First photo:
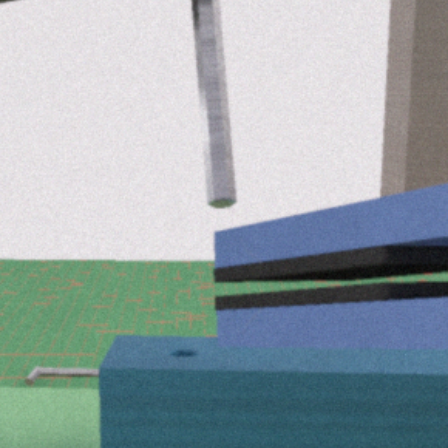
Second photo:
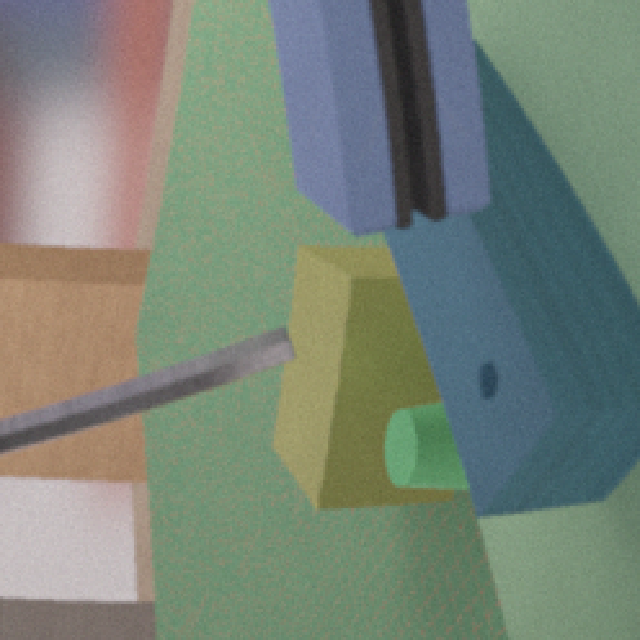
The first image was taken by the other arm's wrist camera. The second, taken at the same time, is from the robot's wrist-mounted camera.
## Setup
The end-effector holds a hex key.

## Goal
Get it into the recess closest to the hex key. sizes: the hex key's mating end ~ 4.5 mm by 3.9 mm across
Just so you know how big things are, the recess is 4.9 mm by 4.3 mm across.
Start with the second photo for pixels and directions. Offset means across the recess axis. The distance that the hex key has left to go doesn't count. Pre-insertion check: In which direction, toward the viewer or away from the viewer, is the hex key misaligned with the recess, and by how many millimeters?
Away from the viewer, 3 mm
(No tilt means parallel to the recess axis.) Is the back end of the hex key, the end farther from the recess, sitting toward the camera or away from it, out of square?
Away from it
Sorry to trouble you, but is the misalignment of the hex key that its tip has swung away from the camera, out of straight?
No
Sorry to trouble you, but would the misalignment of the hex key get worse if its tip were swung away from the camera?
No
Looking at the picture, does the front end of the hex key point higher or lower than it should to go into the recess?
higher
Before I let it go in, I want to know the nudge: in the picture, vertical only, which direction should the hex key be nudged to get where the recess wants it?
Down
